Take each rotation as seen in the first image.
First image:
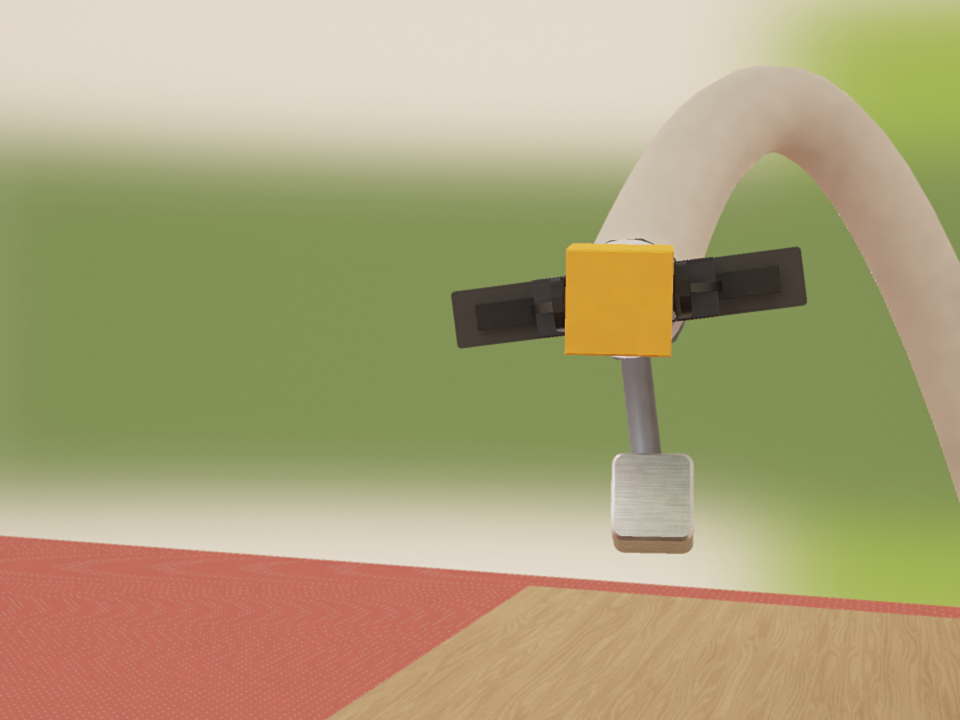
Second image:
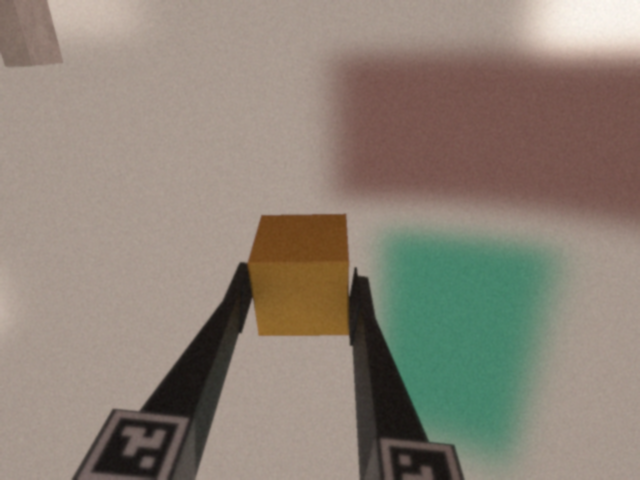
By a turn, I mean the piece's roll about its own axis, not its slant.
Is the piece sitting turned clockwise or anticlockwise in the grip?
clockwise
